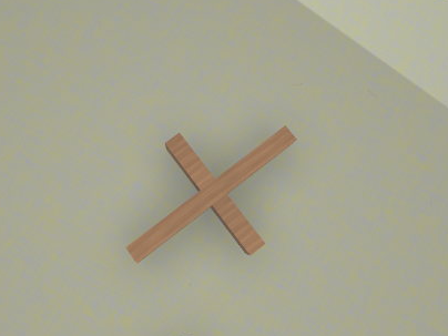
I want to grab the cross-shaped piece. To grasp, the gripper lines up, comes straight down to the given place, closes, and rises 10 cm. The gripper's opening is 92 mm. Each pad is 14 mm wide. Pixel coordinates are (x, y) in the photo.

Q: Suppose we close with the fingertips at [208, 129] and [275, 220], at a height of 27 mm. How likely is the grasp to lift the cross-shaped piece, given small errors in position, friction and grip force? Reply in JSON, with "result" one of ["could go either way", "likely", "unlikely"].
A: {"result": "could go either way"}
